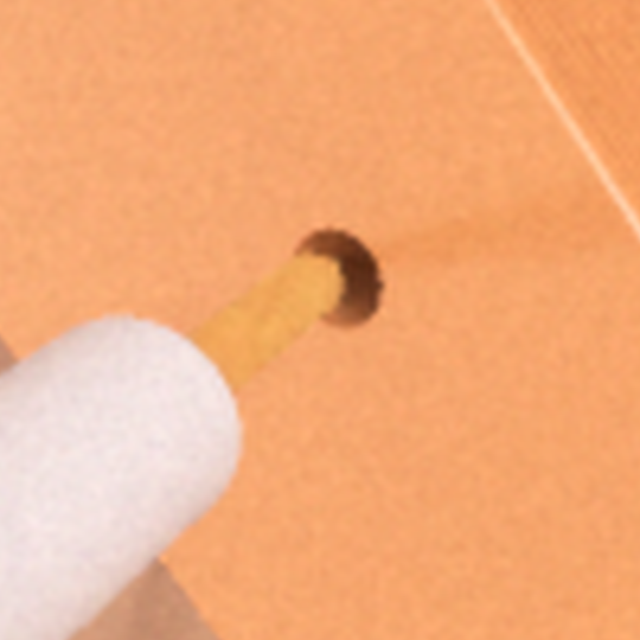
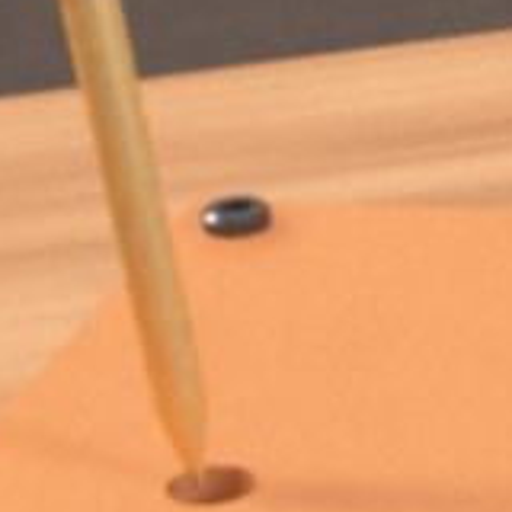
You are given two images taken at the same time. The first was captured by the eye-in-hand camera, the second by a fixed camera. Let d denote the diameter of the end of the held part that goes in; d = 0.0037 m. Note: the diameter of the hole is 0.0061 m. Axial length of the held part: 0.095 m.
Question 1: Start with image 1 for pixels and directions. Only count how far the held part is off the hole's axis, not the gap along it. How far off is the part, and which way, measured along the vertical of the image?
0.8 mm toward the top
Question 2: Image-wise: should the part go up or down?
Down
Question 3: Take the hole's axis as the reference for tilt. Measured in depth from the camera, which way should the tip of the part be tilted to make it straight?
Toward the camera
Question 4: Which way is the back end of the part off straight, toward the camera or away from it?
Toward the camera, by 11.3°.
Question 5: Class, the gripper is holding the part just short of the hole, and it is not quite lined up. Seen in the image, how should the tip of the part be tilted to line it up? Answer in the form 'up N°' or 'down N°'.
down 4.8°
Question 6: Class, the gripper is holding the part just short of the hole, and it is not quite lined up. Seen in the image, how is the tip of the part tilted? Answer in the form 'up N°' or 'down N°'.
up 4.8°
